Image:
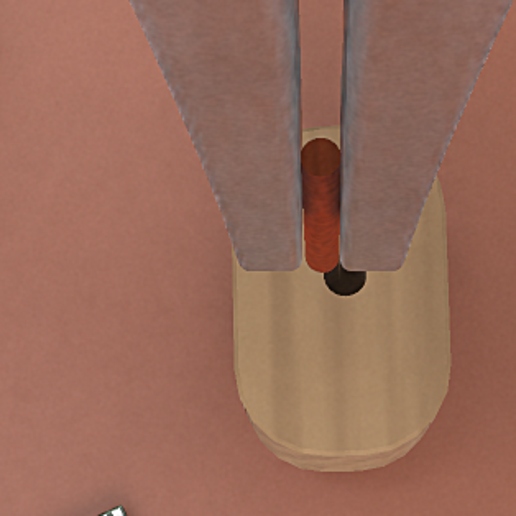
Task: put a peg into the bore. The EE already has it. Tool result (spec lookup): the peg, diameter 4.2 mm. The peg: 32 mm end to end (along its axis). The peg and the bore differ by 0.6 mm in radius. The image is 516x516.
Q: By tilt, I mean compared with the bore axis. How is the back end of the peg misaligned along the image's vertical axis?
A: Tilted up
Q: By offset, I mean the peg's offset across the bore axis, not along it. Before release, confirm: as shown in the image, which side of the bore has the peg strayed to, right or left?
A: Left
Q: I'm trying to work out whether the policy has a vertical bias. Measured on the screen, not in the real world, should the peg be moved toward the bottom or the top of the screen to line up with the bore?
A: Bottom
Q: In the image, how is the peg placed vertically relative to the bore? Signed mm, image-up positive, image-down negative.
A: +0.7 mm
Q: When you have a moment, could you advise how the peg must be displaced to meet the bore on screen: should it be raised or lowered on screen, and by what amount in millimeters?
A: Lowered, 0.7 mm
